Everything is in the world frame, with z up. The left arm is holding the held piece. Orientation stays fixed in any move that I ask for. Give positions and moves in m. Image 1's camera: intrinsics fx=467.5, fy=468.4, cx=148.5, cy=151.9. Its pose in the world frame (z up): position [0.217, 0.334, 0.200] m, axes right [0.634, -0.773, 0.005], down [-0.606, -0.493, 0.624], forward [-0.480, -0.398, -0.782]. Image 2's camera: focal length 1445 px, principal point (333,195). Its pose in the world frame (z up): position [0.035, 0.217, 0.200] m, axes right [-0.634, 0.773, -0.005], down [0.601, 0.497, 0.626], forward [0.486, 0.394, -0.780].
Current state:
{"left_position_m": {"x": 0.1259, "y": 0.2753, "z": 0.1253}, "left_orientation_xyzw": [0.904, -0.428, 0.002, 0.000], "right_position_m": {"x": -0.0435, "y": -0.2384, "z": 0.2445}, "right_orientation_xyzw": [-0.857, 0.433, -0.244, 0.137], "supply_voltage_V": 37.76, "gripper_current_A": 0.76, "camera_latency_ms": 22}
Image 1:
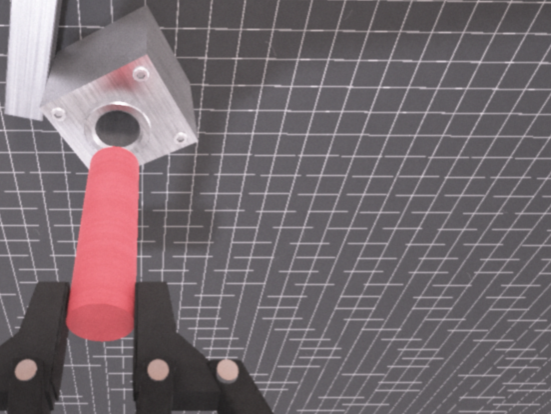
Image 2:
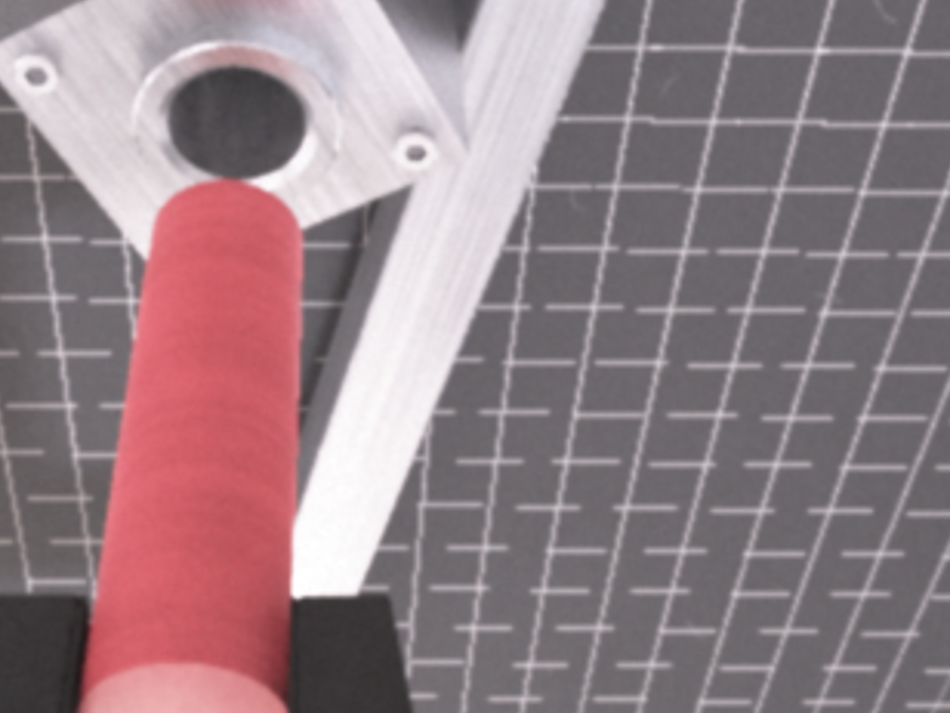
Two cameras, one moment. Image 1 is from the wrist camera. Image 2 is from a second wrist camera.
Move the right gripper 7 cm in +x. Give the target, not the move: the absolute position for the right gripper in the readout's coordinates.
{"x": 0.0265, "y": -0.2384, "z": 0.2445}
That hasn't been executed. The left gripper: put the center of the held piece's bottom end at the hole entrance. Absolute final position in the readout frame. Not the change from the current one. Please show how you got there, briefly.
Now at {"x": 0.1259, "y": 0.2753, "z": 0.1253}
Move by {"x": 0.0000, "y": -0.0001, "z": -0.0208}
x: 0.1259 + 0.0000 = 0.1259
y: 0.2753 - 0.0001 = 0.2752
z: 0.1253 - 0.0208 = 0.1045
Answer: {"x": 0.1259, "y": 0.2752, "z": 0.1045}
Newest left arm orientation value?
[0.904, -0.428, 0.002, 0.000]
